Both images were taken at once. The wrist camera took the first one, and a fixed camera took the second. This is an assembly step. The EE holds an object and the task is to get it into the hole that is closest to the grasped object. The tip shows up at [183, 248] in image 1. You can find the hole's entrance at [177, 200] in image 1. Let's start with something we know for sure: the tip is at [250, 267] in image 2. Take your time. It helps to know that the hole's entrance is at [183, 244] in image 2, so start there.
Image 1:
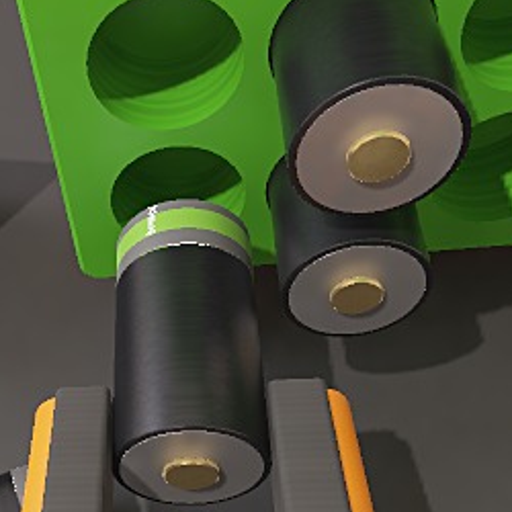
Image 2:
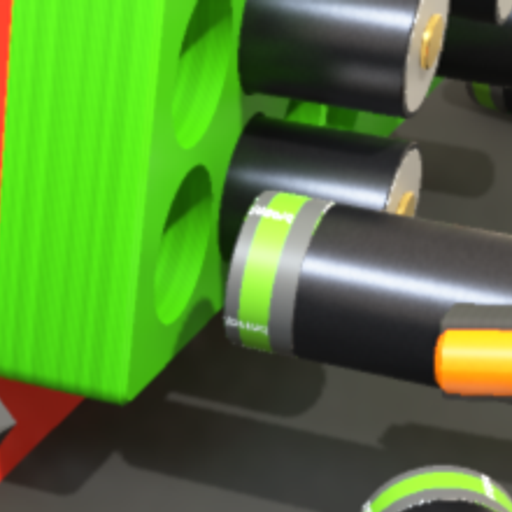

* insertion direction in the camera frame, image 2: [-0.87, -0.25, 0.42]
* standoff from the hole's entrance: 11.6 mm
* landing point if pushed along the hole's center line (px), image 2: [184, 254]
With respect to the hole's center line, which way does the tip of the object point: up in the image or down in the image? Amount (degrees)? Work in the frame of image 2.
0 degrees
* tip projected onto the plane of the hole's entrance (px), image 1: [181, 207]
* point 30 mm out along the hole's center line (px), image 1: [180, 313]
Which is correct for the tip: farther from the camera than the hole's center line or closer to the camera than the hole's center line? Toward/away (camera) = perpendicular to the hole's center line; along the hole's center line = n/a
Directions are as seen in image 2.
farther
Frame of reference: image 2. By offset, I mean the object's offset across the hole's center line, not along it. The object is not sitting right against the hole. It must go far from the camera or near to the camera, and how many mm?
Near to the camera, by 1.5 mm.
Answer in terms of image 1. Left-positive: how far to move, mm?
0.8 mm
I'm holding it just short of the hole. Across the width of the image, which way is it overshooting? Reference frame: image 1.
To the right.
